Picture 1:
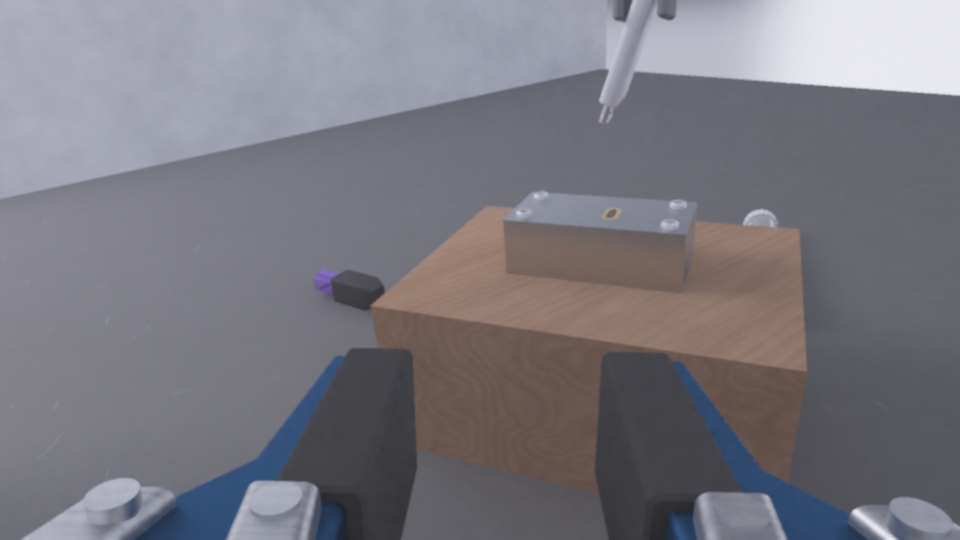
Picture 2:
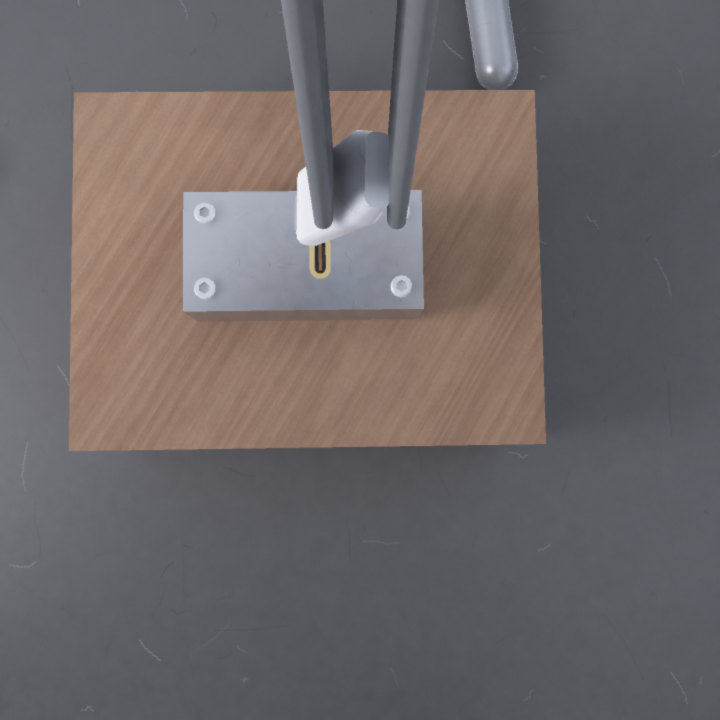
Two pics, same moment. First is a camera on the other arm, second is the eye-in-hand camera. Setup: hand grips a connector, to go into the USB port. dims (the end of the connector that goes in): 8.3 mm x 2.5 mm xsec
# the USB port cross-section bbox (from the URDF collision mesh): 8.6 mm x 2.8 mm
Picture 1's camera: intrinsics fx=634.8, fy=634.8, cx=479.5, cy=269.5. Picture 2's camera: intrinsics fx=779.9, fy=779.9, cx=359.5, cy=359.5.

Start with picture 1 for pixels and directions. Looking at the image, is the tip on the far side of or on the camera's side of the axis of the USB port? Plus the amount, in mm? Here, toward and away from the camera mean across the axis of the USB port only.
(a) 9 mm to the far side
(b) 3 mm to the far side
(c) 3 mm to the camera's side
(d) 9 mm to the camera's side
b

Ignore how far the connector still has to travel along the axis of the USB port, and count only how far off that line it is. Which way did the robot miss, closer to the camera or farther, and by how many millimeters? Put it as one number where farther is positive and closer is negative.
+3 mm

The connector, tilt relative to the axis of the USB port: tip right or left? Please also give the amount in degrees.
18° left

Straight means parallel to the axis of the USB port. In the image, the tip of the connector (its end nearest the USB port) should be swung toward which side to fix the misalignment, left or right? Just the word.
right

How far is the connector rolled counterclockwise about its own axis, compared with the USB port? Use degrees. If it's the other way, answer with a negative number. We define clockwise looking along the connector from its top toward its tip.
-1

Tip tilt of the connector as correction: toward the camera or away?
As correction, the tip should be tilted 10° toward the camera.
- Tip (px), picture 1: (605, 119)
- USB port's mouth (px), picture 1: (611, 213)
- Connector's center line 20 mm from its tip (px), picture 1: (626, 58)
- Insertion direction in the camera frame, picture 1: [0.07, 0.90, 0.42]
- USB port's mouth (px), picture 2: (320, 256)
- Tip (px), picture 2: (300, 213)
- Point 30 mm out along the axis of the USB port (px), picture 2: (315, 226)
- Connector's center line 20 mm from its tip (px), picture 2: (330, 196)
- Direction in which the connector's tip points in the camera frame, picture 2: [-0.35, -0.02, 0.94]
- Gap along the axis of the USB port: 30 mm
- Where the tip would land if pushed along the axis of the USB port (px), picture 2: (307, 245)
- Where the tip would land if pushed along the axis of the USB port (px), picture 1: (604, 210)

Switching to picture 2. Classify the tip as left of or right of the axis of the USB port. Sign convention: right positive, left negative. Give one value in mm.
-3
